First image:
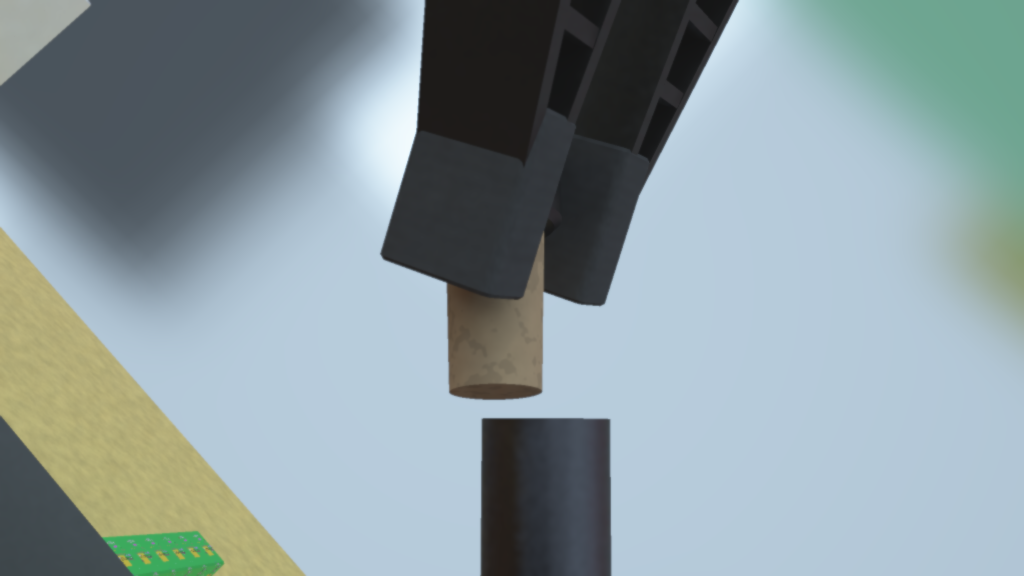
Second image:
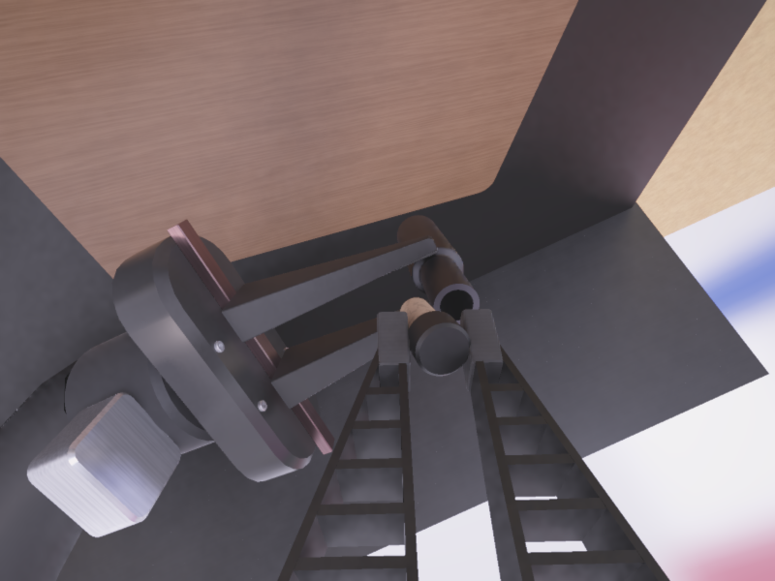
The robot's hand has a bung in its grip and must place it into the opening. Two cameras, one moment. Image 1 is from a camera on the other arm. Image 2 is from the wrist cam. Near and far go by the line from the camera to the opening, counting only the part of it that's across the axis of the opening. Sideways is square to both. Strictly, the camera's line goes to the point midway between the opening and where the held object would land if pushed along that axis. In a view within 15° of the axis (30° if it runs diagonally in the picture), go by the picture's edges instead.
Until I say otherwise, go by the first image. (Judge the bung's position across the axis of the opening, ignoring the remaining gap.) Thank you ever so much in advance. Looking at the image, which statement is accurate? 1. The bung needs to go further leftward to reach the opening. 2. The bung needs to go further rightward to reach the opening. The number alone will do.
2

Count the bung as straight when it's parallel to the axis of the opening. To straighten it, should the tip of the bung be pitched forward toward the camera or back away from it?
The tip should be pitched back away from the camera.

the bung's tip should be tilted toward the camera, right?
no

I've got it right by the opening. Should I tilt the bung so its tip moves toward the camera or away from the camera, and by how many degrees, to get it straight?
Tip away from the camera, 8°

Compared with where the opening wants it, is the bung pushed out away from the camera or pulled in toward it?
Pulled in

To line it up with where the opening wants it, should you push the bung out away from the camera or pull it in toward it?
Push out
